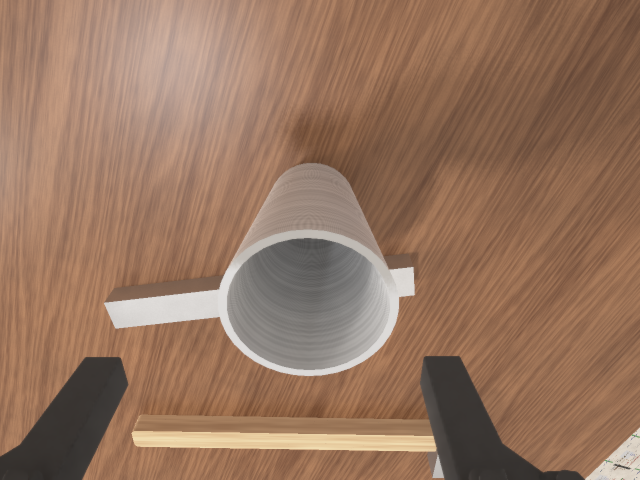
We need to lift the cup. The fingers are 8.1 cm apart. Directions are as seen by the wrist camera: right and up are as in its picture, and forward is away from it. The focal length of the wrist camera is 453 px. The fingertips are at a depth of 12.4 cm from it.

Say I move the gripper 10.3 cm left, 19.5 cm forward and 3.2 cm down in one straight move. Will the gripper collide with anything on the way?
Yes.

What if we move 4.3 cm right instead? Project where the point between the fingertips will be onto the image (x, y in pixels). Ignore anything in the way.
(429, 371)
